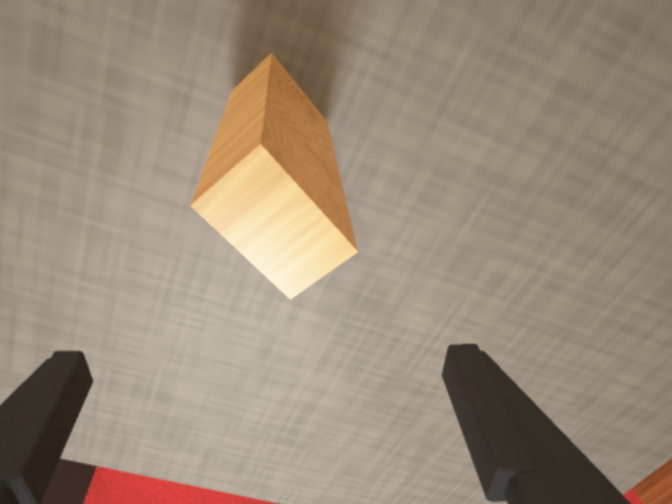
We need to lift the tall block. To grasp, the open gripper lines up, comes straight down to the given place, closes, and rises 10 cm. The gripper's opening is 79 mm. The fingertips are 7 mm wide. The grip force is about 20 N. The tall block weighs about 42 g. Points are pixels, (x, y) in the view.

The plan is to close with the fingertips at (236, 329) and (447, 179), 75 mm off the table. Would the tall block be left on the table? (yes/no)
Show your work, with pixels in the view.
Way in: clear.
Between the pads: nothing. They close 9 mm to the side of it.
Answer: yes
